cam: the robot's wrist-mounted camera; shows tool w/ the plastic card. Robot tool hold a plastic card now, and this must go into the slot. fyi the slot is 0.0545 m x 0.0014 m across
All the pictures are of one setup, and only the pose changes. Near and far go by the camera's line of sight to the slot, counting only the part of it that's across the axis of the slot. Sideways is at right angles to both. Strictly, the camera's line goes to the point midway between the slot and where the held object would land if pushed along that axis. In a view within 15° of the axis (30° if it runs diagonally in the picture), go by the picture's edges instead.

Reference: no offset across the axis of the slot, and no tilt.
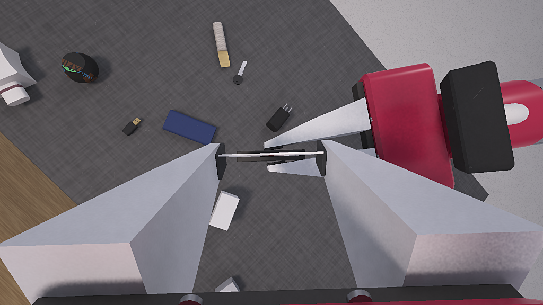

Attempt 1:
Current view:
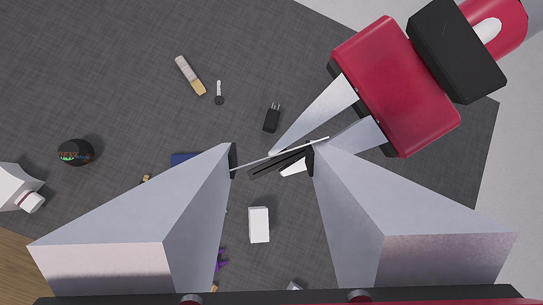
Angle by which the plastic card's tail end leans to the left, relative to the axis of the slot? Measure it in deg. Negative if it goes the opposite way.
-2
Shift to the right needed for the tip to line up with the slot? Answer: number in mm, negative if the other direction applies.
2.7
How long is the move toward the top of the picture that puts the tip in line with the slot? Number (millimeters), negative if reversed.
-6.4
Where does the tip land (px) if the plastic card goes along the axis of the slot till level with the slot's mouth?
[276, 155]
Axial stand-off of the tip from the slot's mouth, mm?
Hard to tell from nearly end-on: probably 9 to 33 mm. A look from the side would help.

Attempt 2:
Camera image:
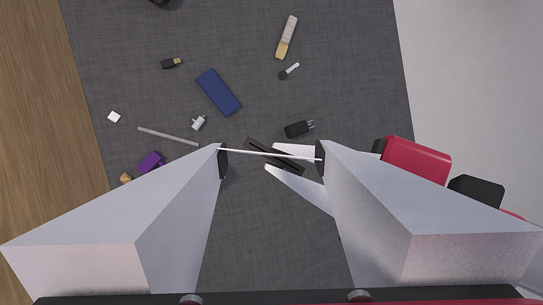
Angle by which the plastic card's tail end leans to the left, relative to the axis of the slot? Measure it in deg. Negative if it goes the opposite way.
0
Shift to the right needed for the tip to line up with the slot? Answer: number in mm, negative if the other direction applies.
3.5
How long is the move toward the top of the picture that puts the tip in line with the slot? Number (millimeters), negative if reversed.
-1.0
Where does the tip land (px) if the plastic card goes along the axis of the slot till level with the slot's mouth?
[270, 155]
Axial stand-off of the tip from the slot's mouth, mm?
Hard to tell from nearly end-on: probably 13 to 37 mm. A look from the side would help.

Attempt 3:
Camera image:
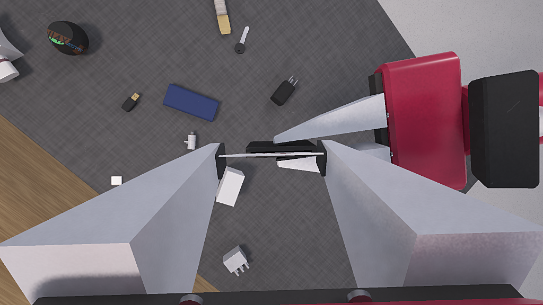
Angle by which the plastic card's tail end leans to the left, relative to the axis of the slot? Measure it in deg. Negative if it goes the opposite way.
0
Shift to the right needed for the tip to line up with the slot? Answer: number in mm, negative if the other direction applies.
8.6
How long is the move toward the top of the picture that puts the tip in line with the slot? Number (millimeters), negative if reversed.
0.5
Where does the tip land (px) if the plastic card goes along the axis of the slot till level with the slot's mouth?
[271, 152]
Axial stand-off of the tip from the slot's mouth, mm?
Hard to tell from nearly end-on: probably 0 to 21 mm. A look from the side would help.

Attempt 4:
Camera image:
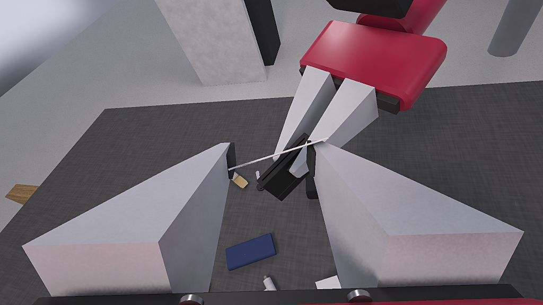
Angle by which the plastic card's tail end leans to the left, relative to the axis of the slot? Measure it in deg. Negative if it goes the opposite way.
-2
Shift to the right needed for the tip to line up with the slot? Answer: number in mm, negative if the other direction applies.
3.0
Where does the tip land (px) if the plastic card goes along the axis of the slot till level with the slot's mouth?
[280, 161]
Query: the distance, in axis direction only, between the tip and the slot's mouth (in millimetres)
12.3

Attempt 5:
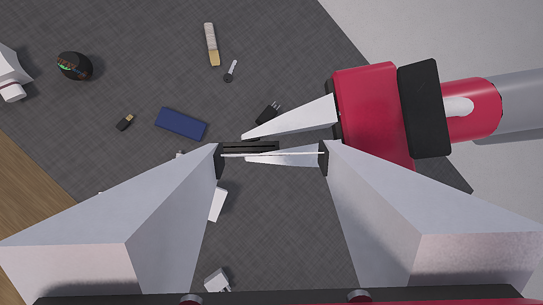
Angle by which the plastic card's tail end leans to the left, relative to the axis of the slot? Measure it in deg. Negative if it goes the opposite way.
-7
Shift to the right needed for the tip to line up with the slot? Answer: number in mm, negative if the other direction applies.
-14.7
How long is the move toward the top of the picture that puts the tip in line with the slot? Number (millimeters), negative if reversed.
9.3
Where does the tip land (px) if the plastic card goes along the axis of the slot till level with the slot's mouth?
[262, 155]
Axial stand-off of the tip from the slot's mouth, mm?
Hard to tell from nearly end-on: probably 22 to 48 mm. A look from the side would help.

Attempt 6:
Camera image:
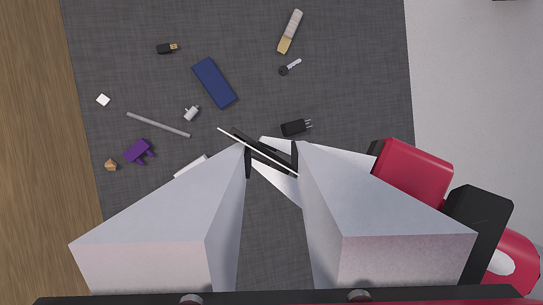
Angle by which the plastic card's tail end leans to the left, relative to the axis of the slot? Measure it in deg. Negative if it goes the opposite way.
0
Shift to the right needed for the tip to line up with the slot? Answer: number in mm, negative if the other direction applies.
-5.3
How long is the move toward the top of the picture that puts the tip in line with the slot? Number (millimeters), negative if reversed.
3.9
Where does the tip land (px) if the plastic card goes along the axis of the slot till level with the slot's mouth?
[266, 155]
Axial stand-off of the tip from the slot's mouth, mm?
Hard to tell from nearly end-on: probably 0 to 15 mm. A look from the side would help.

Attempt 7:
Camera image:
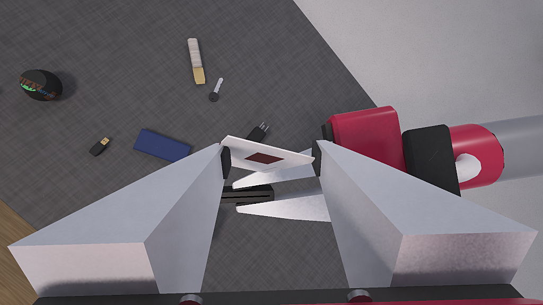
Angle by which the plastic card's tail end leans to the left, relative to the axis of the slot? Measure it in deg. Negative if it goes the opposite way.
-19
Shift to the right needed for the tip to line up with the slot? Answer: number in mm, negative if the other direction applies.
2.2
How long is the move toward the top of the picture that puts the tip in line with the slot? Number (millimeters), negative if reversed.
-28.2
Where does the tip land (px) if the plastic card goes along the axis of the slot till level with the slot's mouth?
[237, 165]
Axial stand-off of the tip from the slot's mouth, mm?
Hard to tell from nearly end-on: probably 8 to 32 mm. A look from the side would help.
